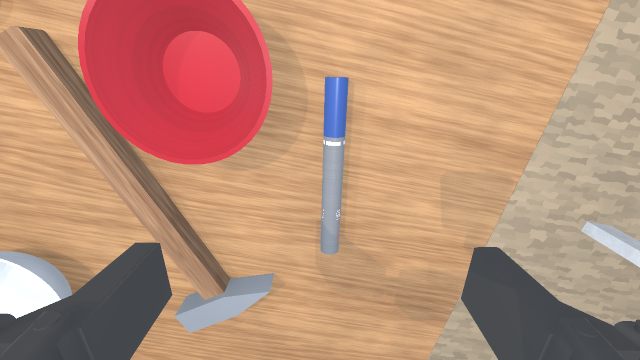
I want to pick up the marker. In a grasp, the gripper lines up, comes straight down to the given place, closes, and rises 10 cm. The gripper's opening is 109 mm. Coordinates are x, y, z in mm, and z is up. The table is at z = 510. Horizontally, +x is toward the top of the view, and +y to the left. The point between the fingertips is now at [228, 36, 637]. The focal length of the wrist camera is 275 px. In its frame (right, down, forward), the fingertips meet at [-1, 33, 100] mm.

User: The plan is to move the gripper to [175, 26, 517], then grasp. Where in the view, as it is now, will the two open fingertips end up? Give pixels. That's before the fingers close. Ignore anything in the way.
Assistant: [266, 223] and [396, 225]

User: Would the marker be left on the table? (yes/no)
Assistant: no
